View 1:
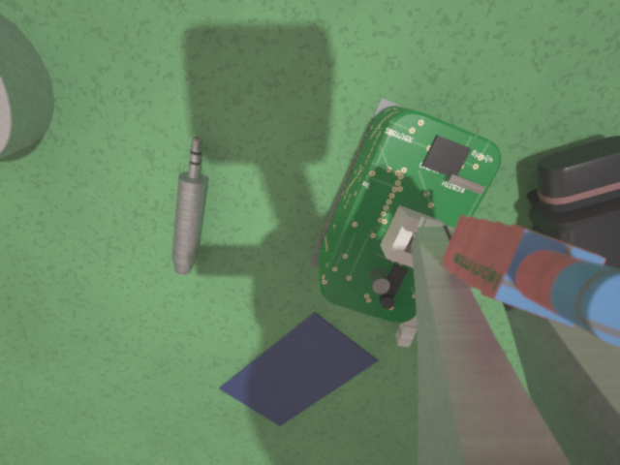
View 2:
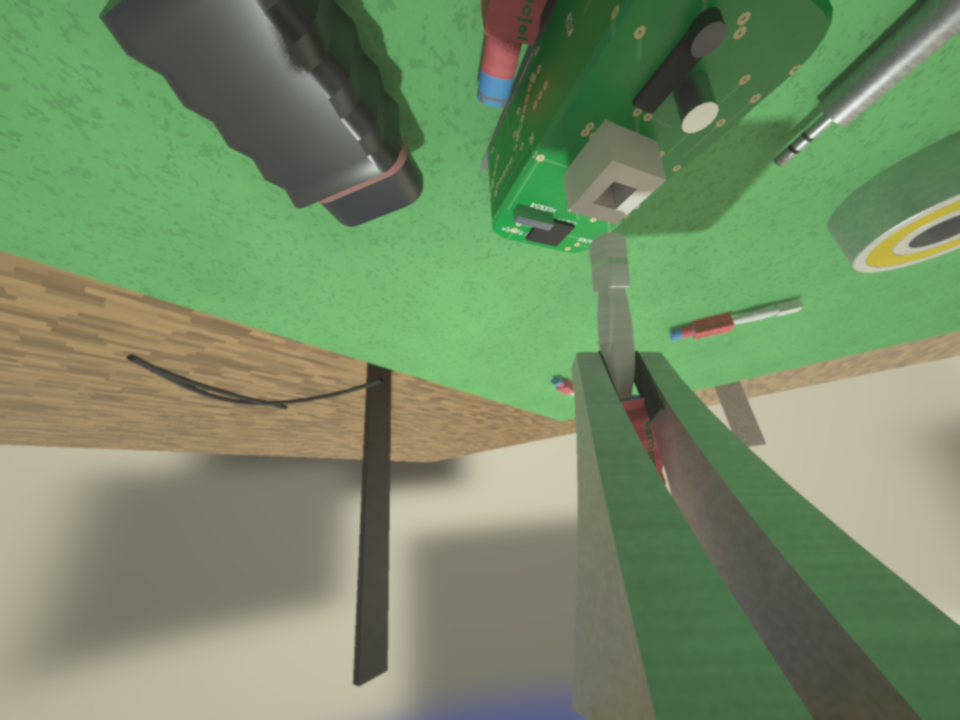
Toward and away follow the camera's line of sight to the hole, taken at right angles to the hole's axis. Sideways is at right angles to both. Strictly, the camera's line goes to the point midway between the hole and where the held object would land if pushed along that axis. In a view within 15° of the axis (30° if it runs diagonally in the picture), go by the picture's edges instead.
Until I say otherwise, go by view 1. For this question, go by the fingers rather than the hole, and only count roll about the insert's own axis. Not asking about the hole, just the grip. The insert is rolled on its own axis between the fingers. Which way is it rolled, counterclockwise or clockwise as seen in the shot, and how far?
Clockwise, 19.8°
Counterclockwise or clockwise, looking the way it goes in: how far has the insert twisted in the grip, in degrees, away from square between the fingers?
clockwise, 19.8 degrees
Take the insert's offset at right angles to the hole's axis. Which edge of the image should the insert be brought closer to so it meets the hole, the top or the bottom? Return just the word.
bottom
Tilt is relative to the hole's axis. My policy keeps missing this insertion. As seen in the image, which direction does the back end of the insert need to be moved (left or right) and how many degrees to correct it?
Right, 3.0 degrees
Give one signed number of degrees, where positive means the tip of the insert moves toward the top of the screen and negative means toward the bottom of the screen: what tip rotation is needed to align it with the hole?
14.8
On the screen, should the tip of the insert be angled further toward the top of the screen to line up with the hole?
Yes
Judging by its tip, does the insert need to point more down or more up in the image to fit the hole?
up
